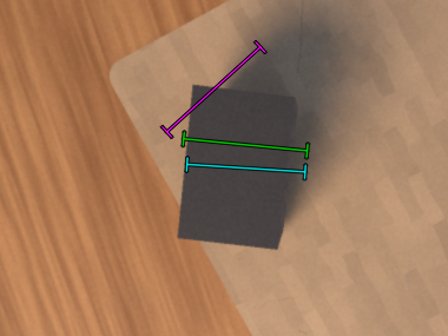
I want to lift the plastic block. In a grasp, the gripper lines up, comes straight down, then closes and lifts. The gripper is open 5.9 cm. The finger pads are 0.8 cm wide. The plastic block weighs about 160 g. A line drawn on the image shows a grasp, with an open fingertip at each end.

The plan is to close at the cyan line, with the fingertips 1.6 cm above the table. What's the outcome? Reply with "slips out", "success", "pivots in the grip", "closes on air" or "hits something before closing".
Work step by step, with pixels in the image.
Open fingertips: [187, 164] and [305, 171]
Way in: clear.
The fingers overlap it by 4.7 cm from their tips.
Width at the pads: 4.3 cm
Once gripped, the pads press on it head-on.
Weight: about 160 g
Center of mass: [243, 166], 0.2 cm horizontally from the middle of where it's gripped
The pads can hold that.
Answer: success
